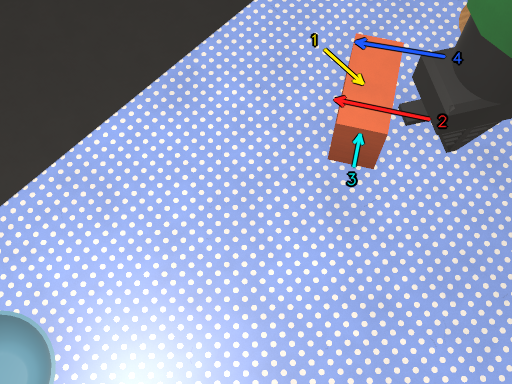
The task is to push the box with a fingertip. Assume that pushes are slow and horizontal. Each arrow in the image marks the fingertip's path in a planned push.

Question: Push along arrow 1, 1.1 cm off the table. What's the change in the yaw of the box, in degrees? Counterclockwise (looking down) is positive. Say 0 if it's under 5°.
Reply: -18
